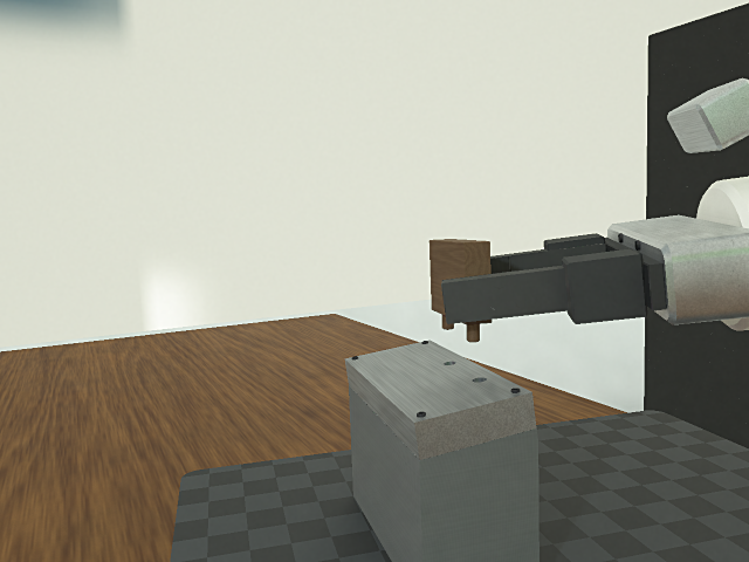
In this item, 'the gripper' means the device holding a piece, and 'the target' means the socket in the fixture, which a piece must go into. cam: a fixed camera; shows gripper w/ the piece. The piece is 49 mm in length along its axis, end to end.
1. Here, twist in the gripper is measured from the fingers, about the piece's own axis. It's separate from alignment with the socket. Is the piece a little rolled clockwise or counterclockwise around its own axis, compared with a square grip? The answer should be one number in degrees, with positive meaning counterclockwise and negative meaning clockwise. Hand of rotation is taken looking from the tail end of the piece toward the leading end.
22

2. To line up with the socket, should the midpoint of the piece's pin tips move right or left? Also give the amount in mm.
Left, 0.5 mm

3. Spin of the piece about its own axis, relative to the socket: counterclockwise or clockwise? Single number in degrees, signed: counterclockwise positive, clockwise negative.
-4

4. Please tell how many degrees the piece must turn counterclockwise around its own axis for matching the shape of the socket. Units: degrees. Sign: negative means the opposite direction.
4

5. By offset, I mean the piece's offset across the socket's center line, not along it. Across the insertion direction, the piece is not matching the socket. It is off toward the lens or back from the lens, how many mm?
Toward the lens, 4.8 mm.

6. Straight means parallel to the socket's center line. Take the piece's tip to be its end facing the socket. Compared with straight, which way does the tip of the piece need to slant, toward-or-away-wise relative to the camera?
Away from the camera

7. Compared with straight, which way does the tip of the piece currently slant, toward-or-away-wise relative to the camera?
Toward the camera
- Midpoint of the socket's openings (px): (463, 371)
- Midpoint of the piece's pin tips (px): (460, 334)
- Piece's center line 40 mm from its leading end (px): (457, 257)
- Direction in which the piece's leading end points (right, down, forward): [0.04, 0.99, 0.10]
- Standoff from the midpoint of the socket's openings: 21.1 mm
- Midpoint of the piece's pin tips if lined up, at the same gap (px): (458, 332)
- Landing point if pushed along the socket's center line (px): (465, 373)
